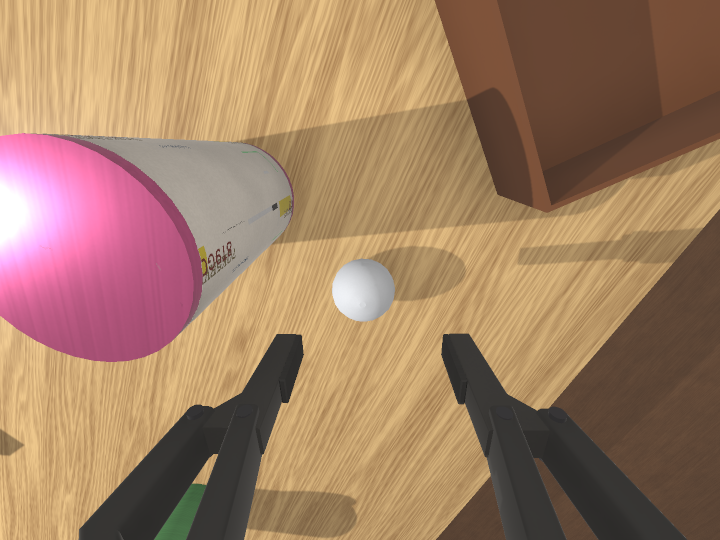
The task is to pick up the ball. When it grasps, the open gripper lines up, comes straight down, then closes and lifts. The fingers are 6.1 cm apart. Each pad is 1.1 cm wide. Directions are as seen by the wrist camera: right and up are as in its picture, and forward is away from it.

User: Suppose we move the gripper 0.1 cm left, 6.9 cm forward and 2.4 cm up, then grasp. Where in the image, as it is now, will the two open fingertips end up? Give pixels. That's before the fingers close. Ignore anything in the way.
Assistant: [320, 284] and [412, 283]

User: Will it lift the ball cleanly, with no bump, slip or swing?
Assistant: Yes
